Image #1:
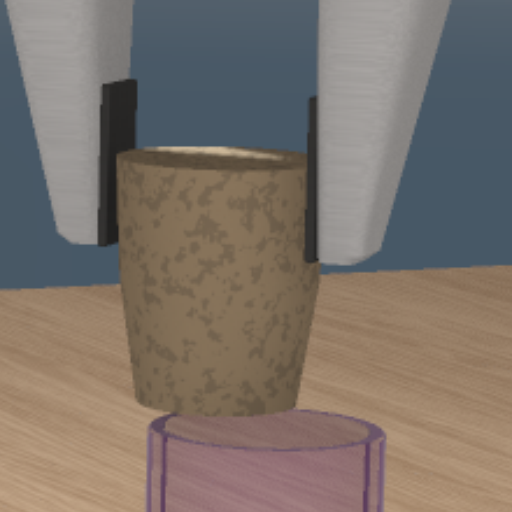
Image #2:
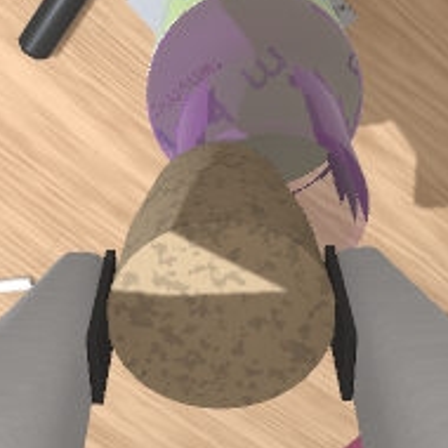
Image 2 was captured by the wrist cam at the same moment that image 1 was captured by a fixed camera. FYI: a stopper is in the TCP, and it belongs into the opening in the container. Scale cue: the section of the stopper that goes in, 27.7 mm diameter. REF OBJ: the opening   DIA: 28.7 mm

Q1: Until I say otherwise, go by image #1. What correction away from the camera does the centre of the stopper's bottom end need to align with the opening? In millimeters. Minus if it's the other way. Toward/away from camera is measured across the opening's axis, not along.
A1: -6
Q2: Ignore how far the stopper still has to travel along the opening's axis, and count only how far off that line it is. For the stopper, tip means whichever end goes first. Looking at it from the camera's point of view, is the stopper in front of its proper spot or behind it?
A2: behind
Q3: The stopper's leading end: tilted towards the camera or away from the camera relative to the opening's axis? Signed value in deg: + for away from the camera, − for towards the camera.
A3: 0
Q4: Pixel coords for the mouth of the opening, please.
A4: (266, 428)
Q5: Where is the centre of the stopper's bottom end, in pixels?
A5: (215, 401)
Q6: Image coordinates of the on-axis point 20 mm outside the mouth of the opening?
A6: (270, 284)
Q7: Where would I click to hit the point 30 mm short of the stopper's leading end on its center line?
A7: (221, 187)
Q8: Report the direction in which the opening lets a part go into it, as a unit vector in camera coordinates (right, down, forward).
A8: [-0.02, 0.99, 0.13]
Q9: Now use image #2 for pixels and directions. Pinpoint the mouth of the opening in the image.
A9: (271, 212)
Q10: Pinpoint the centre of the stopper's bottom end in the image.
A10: (219, 205)
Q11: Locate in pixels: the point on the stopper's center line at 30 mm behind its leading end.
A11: (221, 304)
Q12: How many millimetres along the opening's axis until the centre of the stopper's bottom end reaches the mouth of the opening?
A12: 2 mm
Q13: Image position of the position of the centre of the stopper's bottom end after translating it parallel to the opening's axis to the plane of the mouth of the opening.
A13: (219, 199)
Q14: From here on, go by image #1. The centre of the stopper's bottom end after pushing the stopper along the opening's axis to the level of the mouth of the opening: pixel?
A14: (215, 419)
